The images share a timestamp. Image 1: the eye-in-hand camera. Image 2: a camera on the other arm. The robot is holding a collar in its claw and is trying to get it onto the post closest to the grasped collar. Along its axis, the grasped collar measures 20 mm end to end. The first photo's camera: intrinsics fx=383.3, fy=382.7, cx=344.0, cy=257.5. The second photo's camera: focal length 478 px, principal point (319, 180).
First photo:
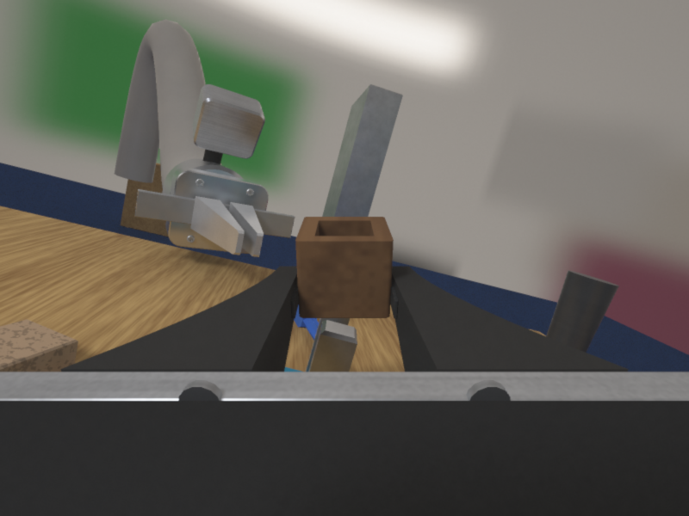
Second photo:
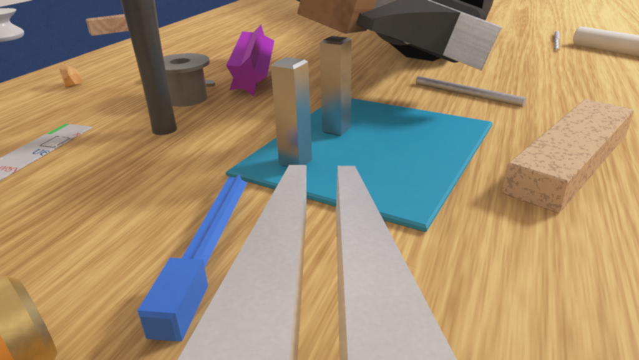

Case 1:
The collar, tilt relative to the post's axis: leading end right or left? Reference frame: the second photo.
left
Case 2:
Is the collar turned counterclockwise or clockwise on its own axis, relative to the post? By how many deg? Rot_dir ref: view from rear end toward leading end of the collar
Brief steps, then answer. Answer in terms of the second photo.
Across its leading end, its midline runs from (309, 12) to (357, 32)
Matched to the post, that would run from (309, 12) to (356, 32)
So it's rolled about 2° counterclockwise
Answer: counterclockwise, 2 degrees
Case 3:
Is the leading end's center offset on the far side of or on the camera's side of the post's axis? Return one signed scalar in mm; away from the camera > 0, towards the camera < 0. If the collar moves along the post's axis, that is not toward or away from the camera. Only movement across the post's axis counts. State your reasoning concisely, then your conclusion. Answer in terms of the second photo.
The second photo: leading end at (332, 22), post at (335, 38)
The first photo: leading end at (344, 298), post at (340, 328)
Let g be the gap along the axis, d the offset away from the second photo's camera, and s the offset to the right in the second photo
s ≈ -1.1 mm
In the second photo it looks 6.3 mm out along the axis: 0.97 g + 0.24 d = 6.3
In the first photo it looks -1.2 mm across the axis (right is positive): 0.55 d - 0.84 s = -1.2
Solving: g = 7.5 mm, d = -3.9 mm
Answer: -3.9
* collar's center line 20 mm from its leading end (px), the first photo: (344, 228)
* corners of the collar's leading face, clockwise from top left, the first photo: (307, 281), (381, 281), (390, 318), (298, 318)
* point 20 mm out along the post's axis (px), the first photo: (360, 258)
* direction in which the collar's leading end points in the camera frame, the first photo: [0.00, 0.94, 0.35]
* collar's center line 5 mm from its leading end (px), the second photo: (336, 10)
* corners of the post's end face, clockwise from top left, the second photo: (322, 39), (331, 35), (348, 37), (339, 41)
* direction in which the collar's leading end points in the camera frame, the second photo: [-0.28, 0.84, 0.46]
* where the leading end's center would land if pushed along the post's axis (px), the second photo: (332, 41)
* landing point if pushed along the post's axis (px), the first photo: (337, 322)
